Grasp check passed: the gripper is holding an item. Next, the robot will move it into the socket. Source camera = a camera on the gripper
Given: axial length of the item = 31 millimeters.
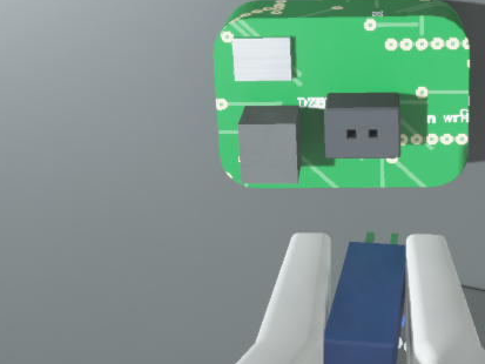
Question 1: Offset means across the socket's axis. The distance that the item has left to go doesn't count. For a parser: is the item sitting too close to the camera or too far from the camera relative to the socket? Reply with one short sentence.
It is too far from the camera.

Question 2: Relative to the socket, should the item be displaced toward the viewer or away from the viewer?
Toward the viewer

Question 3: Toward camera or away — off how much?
8.1 mm away from the camera.

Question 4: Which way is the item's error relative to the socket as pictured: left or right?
Right

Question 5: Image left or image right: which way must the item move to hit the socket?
Image left

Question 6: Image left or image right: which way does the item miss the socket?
Image right

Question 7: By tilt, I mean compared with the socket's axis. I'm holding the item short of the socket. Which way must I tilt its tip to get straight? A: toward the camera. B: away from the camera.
A

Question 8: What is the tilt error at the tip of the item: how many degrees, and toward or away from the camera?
3° away from the camera

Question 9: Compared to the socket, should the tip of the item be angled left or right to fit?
Left.

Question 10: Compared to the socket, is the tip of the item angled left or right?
Right.
